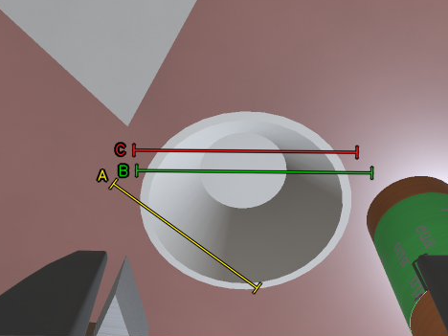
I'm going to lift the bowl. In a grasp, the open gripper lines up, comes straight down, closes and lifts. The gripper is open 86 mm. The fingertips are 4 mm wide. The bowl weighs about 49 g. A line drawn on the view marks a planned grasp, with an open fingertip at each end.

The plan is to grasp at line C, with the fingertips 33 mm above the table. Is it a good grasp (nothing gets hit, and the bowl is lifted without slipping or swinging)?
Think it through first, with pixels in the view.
Open fingertips: [133, 150] and [357, 152]
Way in: clear.
The fingers overlap it by 2 mm from their tips.
They meet a corner or a slope.
That's too steep for friction to hold.
Answer: No.
